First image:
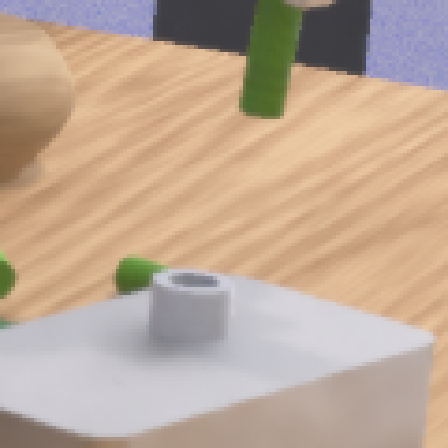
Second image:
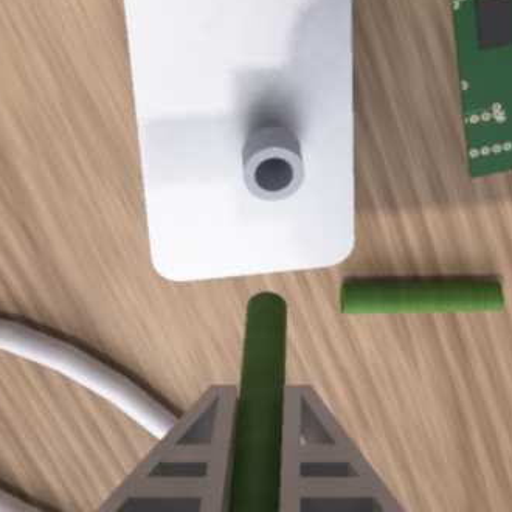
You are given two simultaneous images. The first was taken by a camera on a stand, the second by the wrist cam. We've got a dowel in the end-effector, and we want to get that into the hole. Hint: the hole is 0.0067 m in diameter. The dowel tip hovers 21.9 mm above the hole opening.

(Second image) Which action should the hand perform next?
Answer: Swing the dowel's tail end 6° to the right, pivoting on its tip. Move the dowel 3 mm to the right and 7 mm toward the viewer. Then slide it straight in.
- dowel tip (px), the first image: (260, 111)
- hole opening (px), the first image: (194, 280)
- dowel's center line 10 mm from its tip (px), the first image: (274, 36)
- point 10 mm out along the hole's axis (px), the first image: (200, 205)
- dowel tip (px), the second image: (267, 307)
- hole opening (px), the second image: (273, 174)
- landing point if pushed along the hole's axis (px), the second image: (259, 211)
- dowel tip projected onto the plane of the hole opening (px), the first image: (245, 276)
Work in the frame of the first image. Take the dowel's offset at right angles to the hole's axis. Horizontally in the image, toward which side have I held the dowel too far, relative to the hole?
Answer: The right.
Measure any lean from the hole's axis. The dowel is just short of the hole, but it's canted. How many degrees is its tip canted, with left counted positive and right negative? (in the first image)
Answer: +5°
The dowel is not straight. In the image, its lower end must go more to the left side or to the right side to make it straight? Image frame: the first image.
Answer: right
